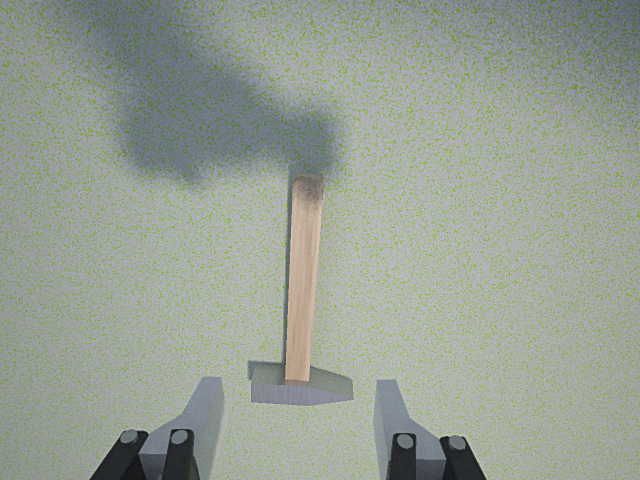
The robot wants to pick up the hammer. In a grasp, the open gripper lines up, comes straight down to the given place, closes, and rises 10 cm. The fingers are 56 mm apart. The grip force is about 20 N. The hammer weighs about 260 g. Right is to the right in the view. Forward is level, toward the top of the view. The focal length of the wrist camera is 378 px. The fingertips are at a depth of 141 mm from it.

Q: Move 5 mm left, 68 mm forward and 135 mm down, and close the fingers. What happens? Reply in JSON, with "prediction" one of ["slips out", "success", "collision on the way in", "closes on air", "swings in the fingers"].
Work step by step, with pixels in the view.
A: Open fingertips: (258, 144) and (348, 144)
Their height above the table: 5 mm
Way in: clear.
Between the pads: nothing. They close 8 mm to the side of it.
Answer: {"prediction": "closes on air"}
